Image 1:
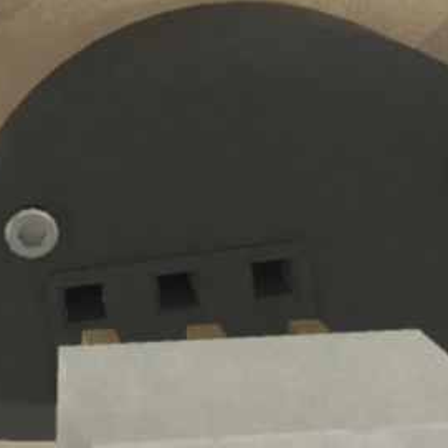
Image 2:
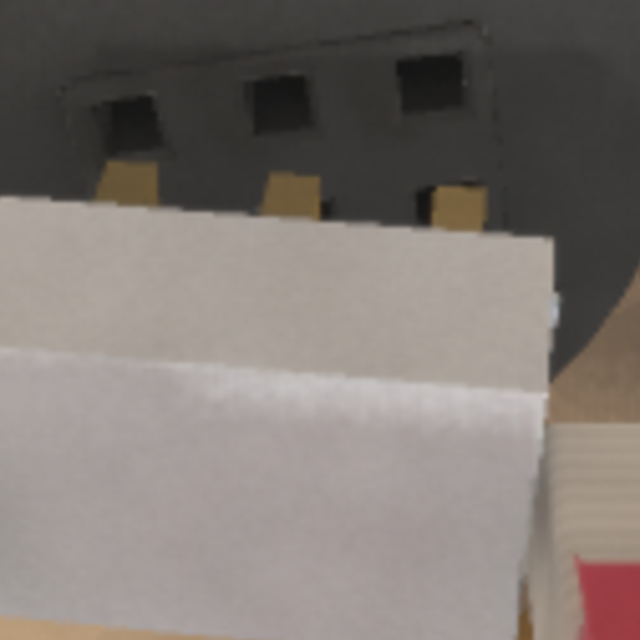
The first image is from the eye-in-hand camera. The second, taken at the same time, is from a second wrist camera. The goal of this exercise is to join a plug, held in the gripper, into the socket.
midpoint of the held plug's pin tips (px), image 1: (199,388)
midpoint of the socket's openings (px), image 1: (184,336)
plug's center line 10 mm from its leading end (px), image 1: (229,441)
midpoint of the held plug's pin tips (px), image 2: (295,260)
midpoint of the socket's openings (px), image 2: (290,173)
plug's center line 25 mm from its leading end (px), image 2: (246,490)
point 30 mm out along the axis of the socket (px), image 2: (289,418)
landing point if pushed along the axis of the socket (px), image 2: (295,174)
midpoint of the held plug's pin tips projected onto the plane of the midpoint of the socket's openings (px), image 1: (181,335)

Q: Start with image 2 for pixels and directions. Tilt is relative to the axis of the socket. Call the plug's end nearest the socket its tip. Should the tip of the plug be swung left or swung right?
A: It should be swung left.

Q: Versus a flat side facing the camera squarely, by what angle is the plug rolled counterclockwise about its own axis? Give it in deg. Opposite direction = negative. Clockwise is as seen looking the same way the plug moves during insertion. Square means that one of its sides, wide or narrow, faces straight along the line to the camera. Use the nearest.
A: 10

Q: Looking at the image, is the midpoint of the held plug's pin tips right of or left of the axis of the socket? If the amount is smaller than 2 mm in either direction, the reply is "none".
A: none

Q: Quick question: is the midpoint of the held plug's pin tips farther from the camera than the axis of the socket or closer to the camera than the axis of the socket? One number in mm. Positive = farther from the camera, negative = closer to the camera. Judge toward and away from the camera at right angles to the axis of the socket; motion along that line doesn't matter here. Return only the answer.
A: 0

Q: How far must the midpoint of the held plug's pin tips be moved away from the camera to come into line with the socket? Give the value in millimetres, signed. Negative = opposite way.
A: 0

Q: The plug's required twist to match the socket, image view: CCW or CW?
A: CCW
